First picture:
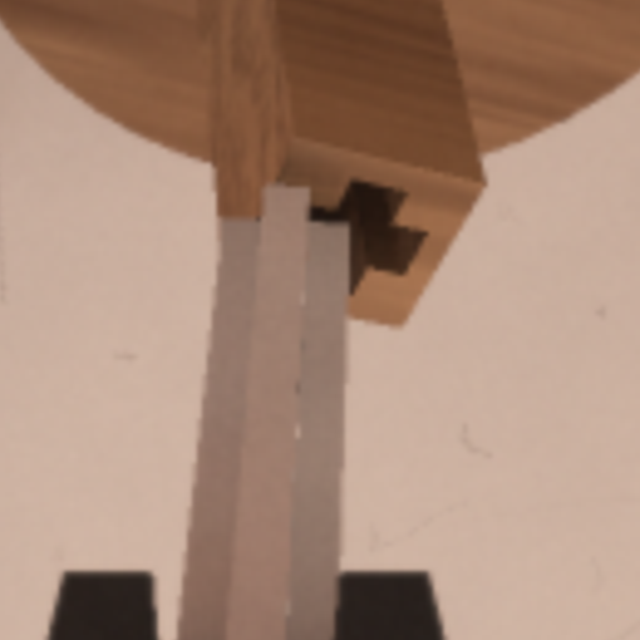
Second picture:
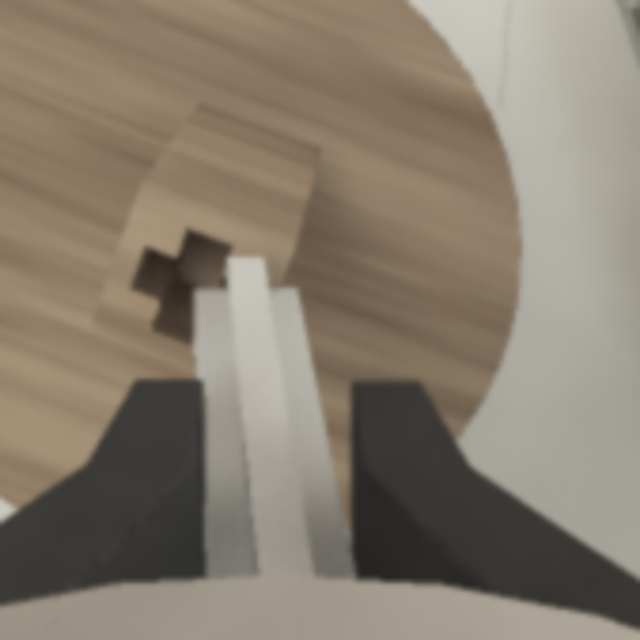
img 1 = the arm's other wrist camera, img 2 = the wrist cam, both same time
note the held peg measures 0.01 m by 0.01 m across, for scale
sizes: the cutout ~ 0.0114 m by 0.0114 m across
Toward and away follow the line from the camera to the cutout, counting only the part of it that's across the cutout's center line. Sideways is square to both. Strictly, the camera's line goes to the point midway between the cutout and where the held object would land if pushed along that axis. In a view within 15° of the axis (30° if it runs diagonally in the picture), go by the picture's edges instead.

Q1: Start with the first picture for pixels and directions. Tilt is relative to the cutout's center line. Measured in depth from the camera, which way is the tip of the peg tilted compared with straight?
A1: Away from the camera
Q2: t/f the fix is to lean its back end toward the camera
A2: false
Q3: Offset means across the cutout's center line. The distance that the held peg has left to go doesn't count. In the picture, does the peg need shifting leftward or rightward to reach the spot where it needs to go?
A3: It needs shifting rightward.
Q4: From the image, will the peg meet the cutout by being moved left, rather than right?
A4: No
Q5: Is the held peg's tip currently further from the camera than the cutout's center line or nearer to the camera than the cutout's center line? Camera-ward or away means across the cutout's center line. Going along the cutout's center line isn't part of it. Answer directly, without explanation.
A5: nearer
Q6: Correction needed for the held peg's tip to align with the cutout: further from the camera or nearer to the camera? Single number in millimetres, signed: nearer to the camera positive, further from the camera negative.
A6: -2.1
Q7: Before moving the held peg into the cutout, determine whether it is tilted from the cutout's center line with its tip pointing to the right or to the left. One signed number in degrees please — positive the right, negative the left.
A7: 7
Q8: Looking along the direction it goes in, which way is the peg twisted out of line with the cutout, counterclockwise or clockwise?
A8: It's twisted 19° counterclockwise out of line.
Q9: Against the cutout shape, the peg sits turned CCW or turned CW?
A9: CCW
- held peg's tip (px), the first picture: (286,239)
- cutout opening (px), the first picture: (352,239)
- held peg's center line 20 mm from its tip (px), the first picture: (273,415)
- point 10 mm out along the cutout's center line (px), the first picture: (367,329)
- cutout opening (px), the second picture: (191,288)
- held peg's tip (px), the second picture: (245,305)
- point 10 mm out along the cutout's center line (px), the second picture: (177,317)
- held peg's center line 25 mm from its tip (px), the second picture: (258,412)
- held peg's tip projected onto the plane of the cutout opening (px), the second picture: (246,302)
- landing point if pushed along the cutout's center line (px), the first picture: (284,231)
